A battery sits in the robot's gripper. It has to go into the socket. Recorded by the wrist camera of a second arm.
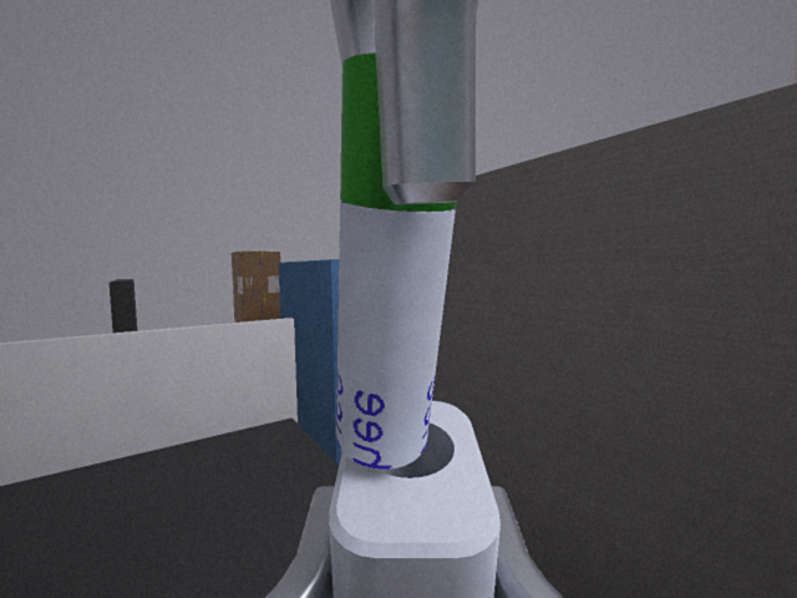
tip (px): [381, 435]
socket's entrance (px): [408, 445]
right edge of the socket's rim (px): [454, 444]
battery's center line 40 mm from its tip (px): [395, 241]
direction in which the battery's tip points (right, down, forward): [-0.07, 0.93, 0.35]
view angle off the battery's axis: 49 degrees
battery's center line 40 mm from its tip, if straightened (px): [379, 237]
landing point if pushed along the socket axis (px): [382, 449]
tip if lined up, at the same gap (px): [408, 431]
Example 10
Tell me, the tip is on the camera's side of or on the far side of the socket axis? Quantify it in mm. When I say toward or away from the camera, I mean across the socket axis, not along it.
camera's side, 1.3 mm
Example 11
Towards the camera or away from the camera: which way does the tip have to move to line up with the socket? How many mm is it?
away, 1.3 mm
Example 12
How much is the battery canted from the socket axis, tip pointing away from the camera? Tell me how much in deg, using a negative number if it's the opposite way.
5
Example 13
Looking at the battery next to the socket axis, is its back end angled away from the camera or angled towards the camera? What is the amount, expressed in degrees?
towards, 5 degrees
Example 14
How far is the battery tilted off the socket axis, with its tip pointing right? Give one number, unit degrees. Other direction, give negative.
-4
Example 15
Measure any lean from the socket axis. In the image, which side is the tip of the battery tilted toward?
Left
